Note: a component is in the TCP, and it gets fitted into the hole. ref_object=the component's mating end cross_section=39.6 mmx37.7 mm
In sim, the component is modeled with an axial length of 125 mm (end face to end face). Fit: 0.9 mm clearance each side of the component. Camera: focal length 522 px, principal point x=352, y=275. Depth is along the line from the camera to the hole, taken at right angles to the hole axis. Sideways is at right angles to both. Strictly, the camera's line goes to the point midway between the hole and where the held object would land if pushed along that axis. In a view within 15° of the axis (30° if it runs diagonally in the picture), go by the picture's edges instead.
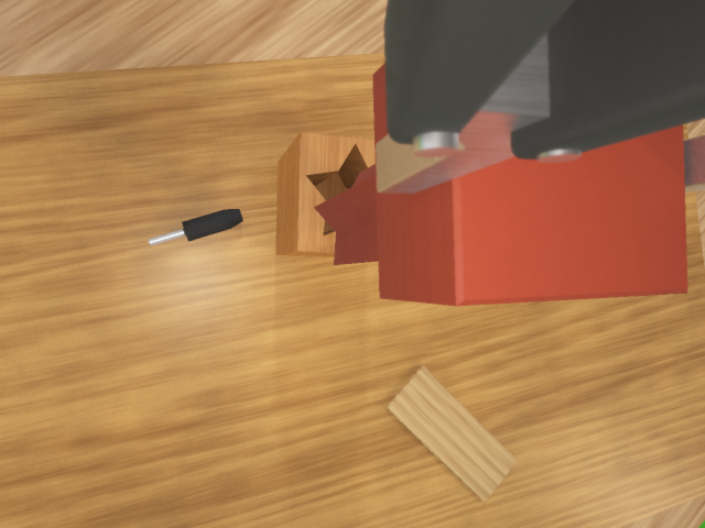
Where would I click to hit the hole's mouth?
x=354, y=195
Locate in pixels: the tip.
x=360, y=223
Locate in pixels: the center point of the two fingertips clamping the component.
x=528, y=173
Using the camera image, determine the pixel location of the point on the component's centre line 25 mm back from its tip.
x=382, y=217
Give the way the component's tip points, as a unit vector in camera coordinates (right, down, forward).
[-0.31, 0.01, 0.95]
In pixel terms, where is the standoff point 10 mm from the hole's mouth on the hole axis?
x=361, y=192
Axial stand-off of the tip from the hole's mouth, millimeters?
11.4 mm
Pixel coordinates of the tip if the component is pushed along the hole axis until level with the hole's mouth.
x=352, y=225
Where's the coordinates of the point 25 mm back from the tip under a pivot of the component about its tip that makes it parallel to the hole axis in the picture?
x=380, y=218
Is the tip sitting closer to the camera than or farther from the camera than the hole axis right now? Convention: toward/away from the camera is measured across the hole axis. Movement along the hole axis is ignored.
closer
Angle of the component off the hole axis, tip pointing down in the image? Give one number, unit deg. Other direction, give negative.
0
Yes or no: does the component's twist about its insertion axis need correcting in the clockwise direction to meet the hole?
Yes
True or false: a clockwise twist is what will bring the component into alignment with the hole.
True
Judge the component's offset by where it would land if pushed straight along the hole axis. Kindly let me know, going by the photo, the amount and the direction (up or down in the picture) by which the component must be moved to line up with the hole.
Up, 12.1 mm
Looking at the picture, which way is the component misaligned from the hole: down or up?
Down
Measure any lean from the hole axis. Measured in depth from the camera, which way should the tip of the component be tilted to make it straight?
Away from the camera
